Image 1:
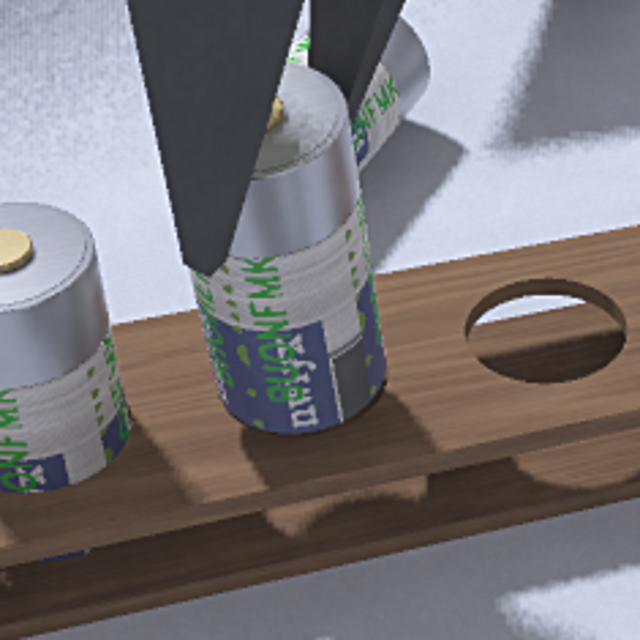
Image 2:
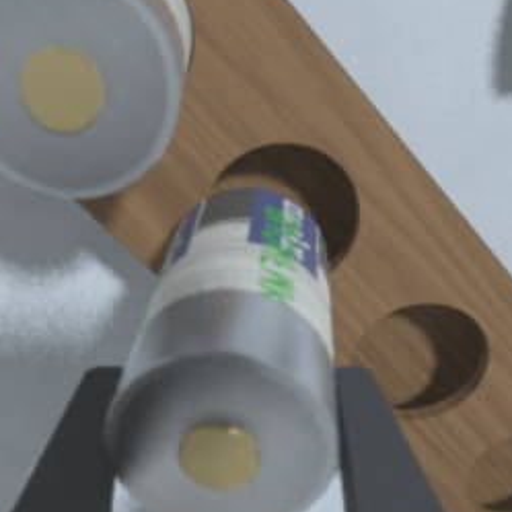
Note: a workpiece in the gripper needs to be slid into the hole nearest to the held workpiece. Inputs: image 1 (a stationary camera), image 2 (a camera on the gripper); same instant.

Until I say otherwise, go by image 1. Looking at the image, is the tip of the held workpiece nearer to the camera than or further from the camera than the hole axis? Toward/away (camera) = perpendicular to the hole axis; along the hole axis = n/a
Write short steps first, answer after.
Image 1: leading end at [302, 372], hole at [303, 378]
Image 2: leading end at [248, 262], hole at [281, 220]
Let g be the gap along the axis, d the offset away from image 1's camera, and s the offset to the right in image 1
s ≈ 0.0 mm
In image 1 it looks 0.9 mm out along the axis: 0.75 g + 0.66 d = 0.9
In image 2 it looks -6.5 mm across the axis (right is positive): 0.91 d + 0.42 s = -6.5
Solving: g = 7.5 mm, d = -7.1 mm
Answer: nearer
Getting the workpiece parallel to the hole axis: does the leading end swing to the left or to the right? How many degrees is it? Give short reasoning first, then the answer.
Leading end at [302, 372]
30 mm back along its center line: [273, 226]
If it were straight, that would be at [283, 216]
The difference has a component of 11.6 px to the left
At about 7.06 px/mm, that's 11.6 / 7.06 = 1.6 mm
Its rear end leans asin(1.6 / 30) = 3° that way, so its leading end points to the right
Answer: left, 3 deg
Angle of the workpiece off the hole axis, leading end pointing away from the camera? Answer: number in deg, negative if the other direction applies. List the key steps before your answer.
If it were straight, the workpiece would be seen about 49° from end-on
It's seen about 45° from end-on
Its rear end leans 49 - 45 = 4° nearer to the camera, so its leading end points further from the camera
Answer: 4
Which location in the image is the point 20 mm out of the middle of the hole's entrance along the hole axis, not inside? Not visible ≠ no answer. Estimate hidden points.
[291, 280]
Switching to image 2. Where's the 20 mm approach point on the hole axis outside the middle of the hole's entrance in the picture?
[290, 271]
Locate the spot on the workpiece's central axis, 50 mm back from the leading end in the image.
[220, 453]
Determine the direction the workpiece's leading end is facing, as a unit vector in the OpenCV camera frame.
[0.09, -0.54, 0.84]
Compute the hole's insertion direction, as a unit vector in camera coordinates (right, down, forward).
[0.00, -0.54, 0.84]
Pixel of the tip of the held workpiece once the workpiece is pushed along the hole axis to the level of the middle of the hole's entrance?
[247, 243]
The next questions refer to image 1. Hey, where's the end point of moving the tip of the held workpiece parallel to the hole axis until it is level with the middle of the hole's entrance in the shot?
[306, 408]
